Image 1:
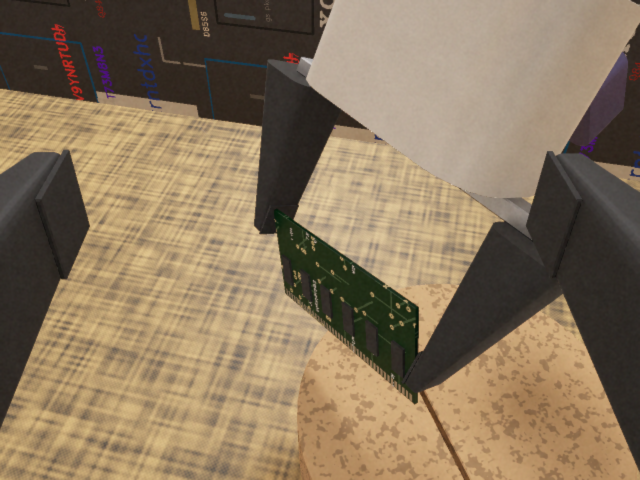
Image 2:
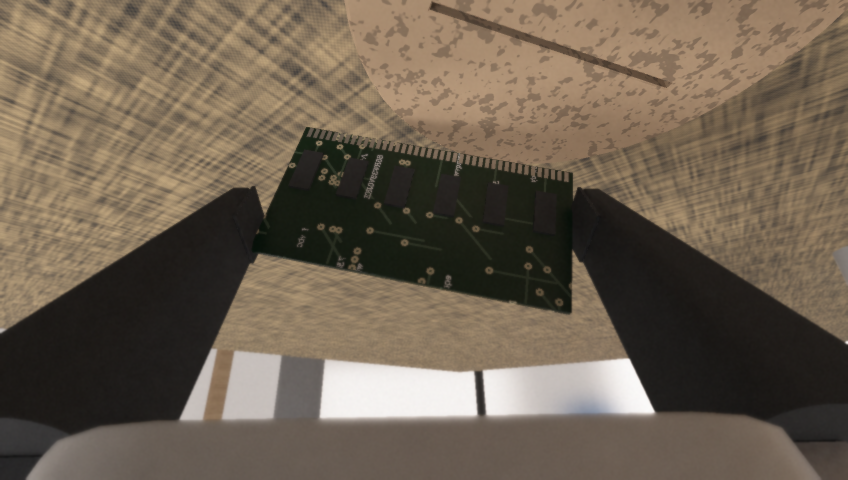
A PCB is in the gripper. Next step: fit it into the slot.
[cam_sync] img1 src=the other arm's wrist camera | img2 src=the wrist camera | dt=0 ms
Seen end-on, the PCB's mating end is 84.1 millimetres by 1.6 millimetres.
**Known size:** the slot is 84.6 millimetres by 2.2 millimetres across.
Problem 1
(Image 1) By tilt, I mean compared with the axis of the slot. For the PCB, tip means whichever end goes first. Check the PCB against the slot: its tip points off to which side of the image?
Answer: Right
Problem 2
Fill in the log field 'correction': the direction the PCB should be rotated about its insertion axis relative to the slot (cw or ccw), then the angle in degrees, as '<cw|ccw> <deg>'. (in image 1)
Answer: cw 18
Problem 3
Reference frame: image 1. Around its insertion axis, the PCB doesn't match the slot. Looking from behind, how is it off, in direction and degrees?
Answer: Counter-clockwise by 18°
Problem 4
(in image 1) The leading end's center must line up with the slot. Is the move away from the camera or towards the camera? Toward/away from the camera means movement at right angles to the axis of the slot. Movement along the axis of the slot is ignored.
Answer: Towards
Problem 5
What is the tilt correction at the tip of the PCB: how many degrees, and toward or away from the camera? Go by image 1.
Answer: 11° away from the camera
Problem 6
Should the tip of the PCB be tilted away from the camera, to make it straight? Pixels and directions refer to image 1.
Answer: Yes
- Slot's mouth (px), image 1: (434, 414)
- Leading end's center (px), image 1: (343, 342)
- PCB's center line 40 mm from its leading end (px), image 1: (337, 261)
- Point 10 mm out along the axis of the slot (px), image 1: (437, 402)
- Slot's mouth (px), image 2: (564, 51)
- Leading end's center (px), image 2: (436, 150)
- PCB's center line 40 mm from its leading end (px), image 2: (409, 265)
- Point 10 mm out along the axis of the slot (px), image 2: (571, 76)
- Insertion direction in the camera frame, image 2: [-0.02, -0.91, 0.41]
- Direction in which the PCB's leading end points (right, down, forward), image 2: [0.19, -0.87, 0.46]
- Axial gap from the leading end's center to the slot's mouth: 22.5 mm
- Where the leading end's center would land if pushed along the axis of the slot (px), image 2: (434, 96)
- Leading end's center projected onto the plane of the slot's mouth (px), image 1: (342, 372)
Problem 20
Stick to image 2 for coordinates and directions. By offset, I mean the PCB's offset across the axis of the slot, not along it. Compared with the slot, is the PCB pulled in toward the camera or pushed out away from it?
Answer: Pushed out
